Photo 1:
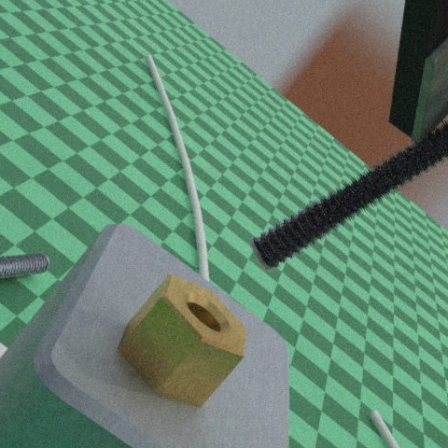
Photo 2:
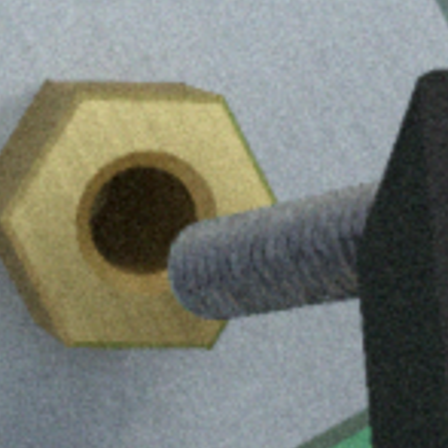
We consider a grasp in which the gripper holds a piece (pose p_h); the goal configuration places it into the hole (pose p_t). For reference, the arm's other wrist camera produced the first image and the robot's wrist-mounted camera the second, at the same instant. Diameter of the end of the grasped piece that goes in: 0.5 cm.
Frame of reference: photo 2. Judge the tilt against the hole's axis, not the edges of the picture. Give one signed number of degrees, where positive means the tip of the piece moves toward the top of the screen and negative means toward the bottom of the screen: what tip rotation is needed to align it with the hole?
12

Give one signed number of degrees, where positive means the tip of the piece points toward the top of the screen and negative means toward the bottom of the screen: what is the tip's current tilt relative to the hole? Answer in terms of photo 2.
-12

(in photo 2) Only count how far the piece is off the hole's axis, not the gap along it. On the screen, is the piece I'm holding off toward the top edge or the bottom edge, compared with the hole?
bottom

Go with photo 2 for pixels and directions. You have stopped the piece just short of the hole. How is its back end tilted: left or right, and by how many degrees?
Right, 15°

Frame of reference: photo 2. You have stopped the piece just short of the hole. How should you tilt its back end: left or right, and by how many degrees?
Left, 15°

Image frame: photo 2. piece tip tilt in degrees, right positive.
-15

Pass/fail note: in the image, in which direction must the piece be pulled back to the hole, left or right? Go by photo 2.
Left

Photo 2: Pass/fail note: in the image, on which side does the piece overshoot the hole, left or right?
Right
